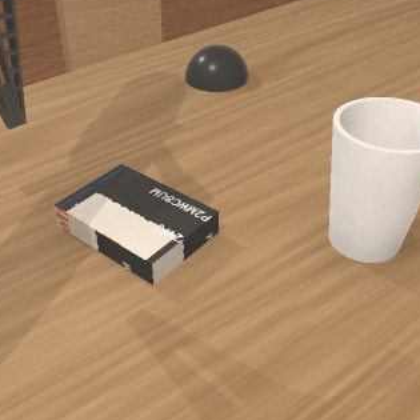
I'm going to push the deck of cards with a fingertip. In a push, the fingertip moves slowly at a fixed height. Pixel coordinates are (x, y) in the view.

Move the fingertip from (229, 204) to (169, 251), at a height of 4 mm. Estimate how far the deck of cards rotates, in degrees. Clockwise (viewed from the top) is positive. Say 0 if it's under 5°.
38
